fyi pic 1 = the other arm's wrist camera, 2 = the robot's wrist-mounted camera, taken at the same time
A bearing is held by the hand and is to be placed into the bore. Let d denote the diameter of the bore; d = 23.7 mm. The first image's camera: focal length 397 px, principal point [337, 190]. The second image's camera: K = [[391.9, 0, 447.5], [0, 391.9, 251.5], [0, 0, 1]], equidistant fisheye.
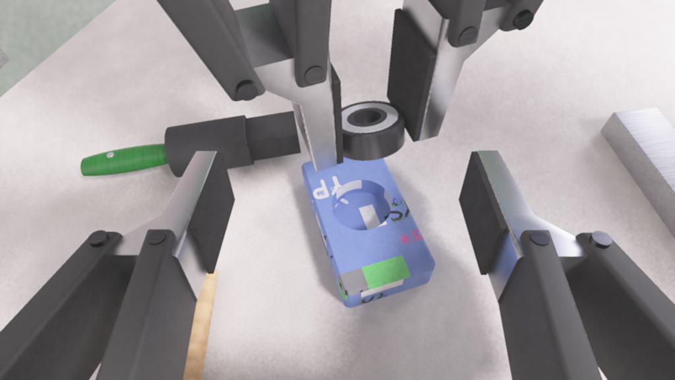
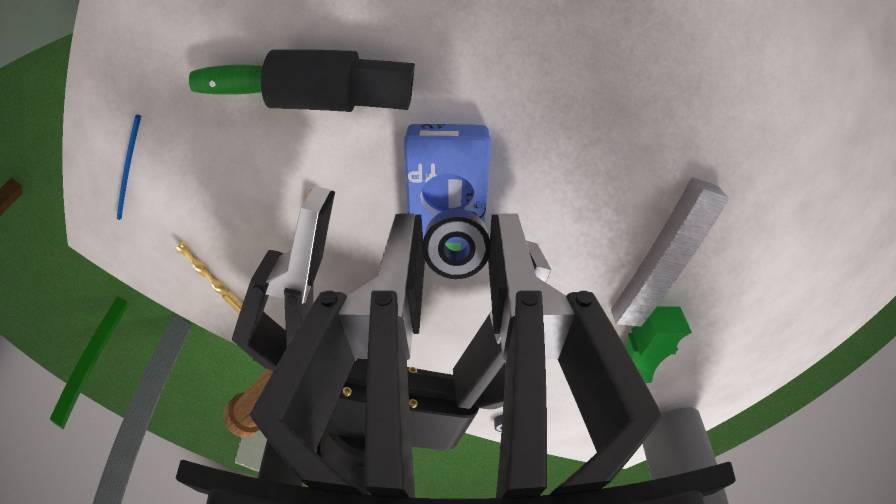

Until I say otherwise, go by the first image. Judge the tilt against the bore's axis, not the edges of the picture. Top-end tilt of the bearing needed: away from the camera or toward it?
The top end needs tilting 17° toward the camera.
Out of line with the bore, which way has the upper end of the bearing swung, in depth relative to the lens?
Away from the lens
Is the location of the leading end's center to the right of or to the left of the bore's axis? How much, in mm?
right, 2.3 mm
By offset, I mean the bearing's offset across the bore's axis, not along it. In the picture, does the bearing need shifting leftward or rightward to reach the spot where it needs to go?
It needs shifting leftward.
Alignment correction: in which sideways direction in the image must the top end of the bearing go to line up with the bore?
Right
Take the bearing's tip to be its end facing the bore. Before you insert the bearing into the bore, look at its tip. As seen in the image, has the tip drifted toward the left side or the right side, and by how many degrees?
The right side, 6 degrees
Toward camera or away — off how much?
3.8 mm away from the camera.
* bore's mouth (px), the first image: [361, 203]
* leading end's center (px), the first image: [369, 140]
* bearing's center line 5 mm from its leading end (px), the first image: [367, 127]
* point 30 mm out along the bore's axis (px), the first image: [361, 154]
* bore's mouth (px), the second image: [447, 197]
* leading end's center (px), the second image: [456, 239]
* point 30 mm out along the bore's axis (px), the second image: [446, 241]
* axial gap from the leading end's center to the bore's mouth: 32.2 mm
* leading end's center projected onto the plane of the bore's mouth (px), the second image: [456, 192]
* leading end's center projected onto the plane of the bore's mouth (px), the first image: [367, 195]
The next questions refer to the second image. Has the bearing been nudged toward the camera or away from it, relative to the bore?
Toward it
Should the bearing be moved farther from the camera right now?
Yes
